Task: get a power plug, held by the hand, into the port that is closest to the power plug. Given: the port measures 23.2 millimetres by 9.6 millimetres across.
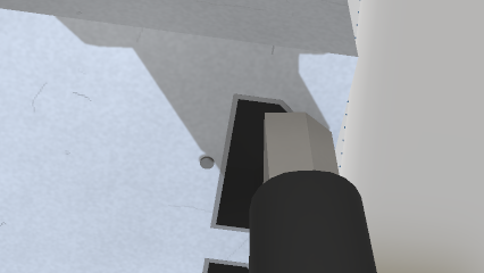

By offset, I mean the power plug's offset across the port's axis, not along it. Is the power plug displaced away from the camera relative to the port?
Yes
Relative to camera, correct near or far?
Near
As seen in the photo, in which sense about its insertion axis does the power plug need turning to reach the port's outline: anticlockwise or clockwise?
clockwise
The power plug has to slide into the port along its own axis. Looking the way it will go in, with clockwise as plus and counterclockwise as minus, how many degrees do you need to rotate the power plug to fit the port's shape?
+8°
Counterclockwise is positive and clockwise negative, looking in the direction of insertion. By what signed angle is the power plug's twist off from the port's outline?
+8°
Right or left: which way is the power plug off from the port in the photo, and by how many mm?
Right, 5.2 mm
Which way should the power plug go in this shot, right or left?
It should go left.
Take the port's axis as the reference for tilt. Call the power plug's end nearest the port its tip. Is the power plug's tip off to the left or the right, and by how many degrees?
The left, 2°
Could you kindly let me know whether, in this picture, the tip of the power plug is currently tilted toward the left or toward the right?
The tip is tilted toward the left.
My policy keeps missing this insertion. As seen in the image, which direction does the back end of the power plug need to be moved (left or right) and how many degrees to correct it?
Left, 2 degrees
